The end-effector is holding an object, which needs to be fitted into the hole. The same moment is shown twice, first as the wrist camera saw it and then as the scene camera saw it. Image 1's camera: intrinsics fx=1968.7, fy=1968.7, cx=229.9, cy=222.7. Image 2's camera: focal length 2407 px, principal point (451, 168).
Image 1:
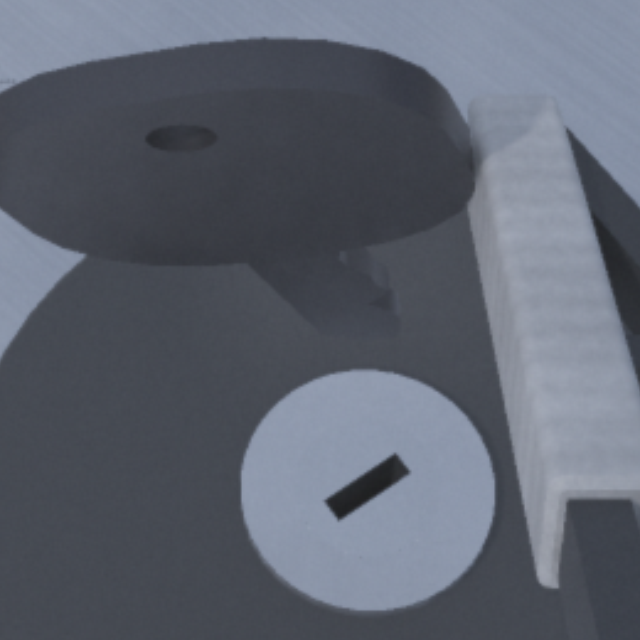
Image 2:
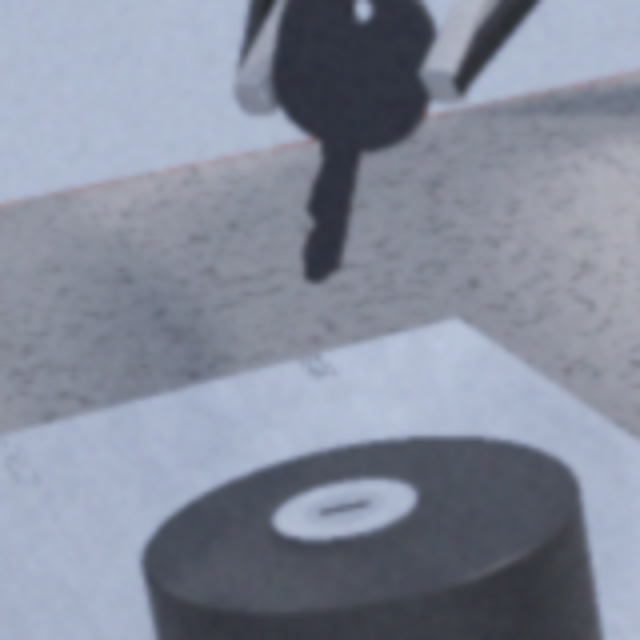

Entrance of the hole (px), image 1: (367, 486)
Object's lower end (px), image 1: (381, 327)
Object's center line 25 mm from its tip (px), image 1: (286, 227)
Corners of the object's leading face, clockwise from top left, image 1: (365, 317), (395, 313), (397, 337), (367, 340)
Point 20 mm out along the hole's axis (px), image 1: (378, 403)
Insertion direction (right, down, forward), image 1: [0.02, 0.47, 0.88]
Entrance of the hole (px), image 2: (345, 508)
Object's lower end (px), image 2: (314, 281)
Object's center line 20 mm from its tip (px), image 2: (335, 163)
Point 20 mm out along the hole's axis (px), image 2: (324, 394)
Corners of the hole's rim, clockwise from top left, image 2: (319, 510), (369, 500), (370, 506), (320, 515)
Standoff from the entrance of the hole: 38.8 mm
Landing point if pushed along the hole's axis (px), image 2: (354, 504)
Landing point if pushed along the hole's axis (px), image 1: (360, 504)
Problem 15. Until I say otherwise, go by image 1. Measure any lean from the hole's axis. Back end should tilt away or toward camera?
away
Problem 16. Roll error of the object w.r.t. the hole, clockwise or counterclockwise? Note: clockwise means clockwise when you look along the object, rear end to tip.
Clockwise
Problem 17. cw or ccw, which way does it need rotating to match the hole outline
ccw
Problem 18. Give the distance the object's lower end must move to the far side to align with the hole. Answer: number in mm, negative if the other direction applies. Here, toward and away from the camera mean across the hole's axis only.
1.8
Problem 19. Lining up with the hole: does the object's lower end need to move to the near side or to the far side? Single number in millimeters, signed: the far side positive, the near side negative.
1.8
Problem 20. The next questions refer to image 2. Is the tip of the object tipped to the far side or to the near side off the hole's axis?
Far side
